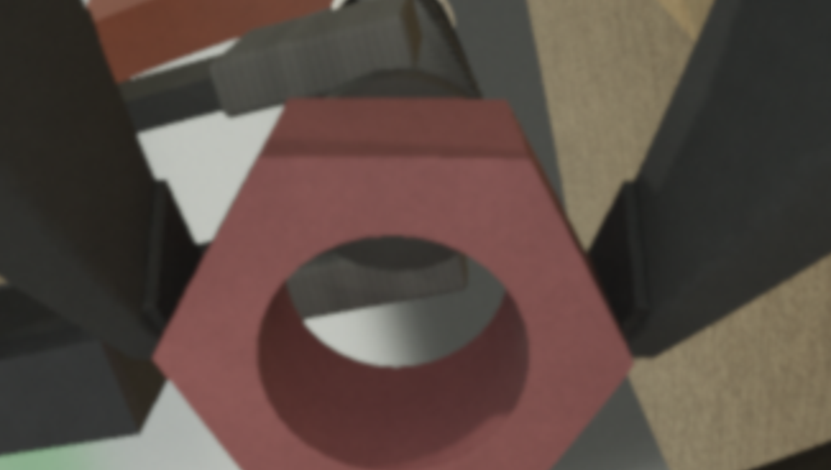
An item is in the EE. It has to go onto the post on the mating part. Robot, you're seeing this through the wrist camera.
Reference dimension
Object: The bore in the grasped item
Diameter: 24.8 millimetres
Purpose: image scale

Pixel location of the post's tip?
(397, 176)
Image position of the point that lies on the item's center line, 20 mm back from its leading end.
(392, 360)
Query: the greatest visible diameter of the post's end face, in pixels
202 px
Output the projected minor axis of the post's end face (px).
190 px
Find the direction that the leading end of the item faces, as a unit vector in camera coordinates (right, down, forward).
[0.03, -0.47, 0.88]
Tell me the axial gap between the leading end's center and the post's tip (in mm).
1.7 mm
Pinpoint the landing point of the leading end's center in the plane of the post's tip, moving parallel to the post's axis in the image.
(396, 262)
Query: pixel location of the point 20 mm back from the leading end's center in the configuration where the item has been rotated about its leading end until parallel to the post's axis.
(399, 360)
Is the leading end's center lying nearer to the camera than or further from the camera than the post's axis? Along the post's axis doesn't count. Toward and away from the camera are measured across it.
further
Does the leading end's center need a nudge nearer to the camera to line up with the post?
yes
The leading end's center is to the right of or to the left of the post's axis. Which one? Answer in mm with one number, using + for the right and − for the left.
-0.5
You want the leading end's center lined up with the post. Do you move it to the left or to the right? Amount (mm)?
right, 0.5 mm
